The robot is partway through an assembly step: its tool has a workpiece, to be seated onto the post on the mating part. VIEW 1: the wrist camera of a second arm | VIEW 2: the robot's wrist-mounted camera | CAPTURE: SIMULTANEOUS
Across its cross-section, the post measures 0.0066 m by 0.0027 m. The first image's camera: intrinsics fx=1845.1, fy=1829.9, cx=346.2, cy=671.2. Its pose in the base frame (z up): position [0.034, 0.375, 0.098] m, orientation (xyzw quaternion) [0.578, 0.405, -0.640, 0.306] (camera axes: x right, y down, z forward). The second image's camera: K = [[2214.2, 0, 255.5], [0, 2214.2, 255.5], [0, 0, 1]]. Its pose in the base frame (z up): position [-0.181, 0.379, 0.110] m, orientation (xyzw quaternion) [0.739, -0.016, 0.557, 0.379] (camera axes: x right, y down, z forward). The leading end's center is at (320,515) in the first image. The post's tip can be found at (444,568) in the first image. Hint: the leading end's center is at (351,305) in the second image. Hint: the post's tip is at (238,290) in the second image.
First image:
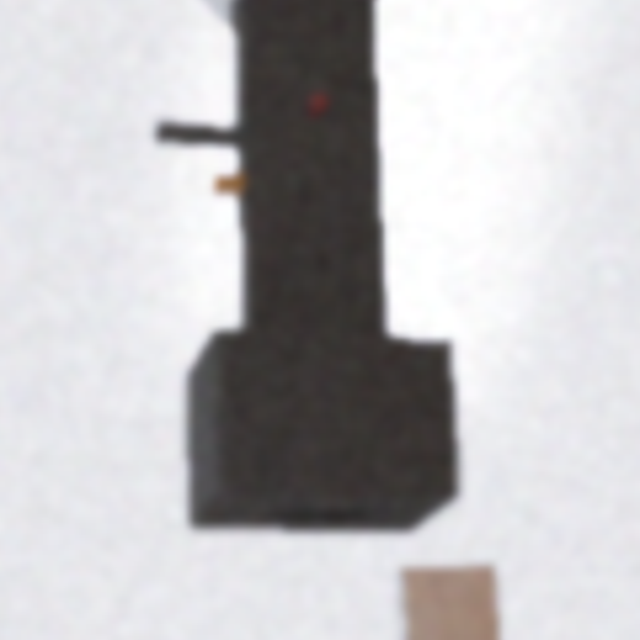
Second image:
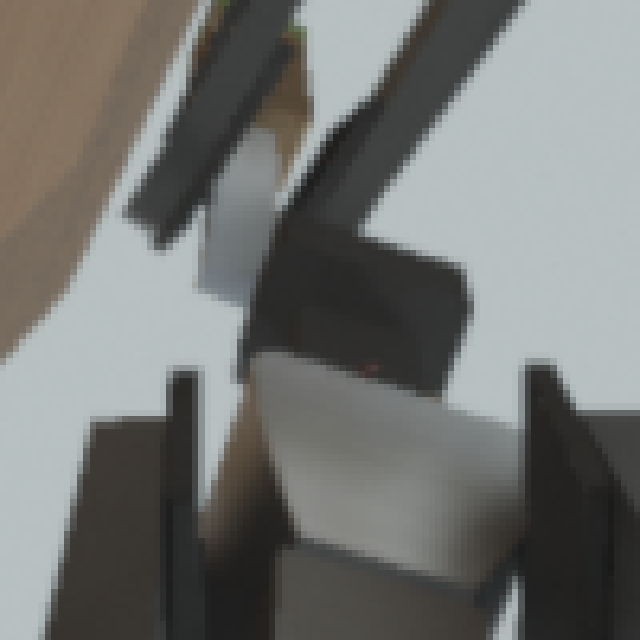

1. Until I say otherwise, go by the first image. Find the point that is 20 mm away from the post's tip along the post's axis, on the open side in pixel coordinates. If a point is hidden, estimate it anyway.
(423,284)
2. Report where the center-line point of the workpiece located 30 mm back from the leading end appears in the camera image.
(306,80)
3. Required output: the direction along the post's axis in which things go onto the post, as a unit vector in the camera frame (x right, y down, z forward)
[0.07, 0.99, -0.12]
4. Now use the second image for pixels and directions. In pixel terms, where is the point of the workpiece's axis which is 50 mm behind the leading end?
(359,531)
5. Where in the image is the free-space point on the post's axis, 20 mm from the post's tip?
(235,364)
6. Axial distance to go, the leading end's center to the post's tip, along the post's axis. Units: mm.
3 mm
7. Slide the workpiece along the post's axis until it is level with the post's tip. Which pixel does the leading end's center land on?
(350,294)
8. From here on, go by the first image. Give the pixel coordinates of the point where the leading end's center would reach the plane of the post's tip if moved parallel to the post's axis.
(324,564)
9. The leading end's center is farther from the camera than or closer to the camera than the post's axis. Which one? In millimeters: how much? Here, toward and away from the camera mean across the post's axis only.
closer, 5 mm
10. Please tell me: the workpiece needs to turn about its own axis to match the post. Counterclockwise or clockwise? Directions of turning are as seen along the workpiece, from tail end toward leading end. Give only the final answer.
clockwise
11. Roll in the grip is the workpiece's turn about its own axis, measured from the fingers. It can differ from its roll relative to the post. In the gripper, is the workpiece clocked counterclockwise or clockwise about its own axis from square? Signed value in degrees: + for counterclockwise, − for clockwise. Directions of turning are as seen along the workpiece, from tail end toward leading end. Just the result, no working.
-18
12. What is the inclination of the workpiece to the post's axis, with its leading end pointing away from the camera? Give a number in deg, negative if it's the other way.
0
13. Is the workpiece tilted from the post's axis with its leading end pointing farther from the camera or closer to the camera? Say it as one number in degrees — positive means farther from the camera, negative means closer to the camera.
0
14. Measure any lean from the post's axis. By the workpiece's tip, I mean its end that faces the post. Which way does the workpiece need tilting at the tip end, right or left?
Right
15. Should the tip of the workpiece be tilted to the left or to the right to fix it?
The tip should be tilted to the right.
